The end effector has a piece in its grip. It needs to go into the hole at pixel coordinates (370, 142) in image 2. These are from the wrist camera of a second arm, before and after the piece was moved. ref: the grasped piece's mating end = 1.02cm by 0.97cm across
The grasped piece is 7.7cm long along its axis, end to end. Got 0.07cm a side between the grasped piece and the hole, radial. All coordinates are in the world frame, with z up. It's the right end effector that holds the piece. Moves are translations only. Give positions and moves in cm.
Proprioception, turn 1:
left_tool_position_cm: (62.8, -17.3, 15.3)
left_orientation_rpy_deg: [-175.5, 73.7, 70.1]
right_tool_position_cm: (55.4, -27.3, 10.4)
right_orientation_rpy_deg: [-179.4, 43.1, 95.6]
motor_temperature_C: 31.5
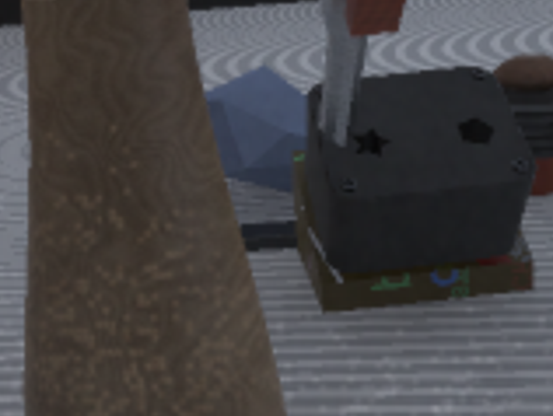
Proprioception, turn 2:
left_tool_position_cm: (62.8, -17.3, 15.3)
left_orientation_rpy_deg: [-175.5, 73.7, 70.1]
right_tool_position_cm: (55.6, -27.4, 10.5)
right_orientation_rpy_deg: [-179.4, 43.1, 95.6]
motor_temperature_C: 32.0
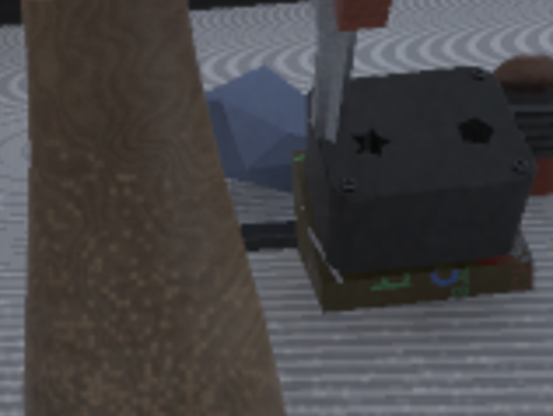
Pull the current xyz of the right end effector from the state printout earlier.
(55.6, -27.4, 10.5)
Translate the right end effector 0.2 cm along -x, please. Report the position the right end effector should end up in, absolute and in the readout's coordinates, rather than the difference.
(55.4, -27.4, 10.5)
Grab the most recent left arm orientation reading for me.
[-175.5, 73.7, 70.1]
